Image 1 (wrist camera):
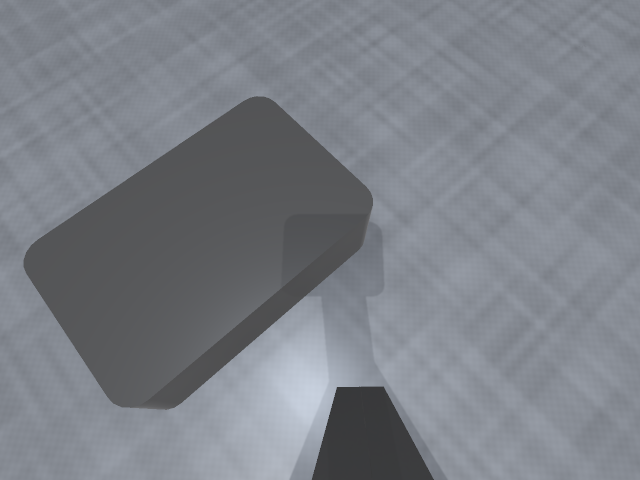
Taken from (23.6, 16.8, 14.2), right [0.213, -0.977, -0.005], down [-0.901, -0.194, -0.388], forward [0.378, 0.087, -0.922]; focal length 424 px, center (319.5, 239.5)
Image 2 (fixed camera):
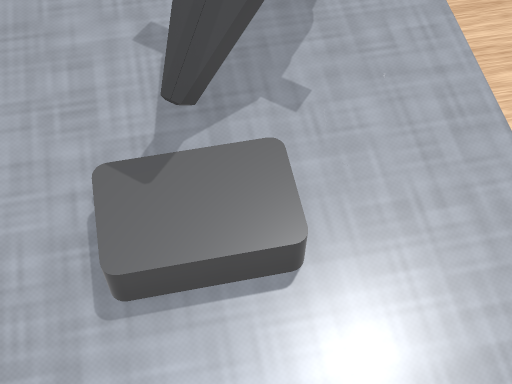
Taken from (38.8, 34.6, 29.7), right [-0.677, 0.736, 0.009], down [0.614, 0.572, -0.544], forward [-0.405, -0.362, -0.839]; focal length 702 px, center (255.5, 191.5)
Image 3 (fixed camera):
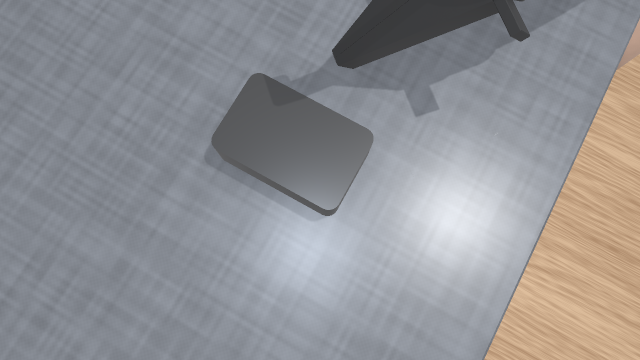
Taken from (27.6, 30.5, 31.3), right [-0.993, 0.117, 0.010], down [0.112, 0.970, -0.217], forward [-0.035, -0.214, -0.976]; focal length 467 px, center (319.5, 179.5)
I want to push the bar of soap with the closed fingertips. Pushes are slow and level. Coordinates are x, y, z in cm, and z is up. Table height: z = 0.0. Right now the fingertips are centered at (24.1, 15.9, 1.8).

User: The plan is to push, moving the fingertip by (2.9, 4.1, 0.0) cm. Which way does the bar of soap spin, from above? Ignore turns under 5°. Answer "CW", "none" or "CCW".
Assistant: none
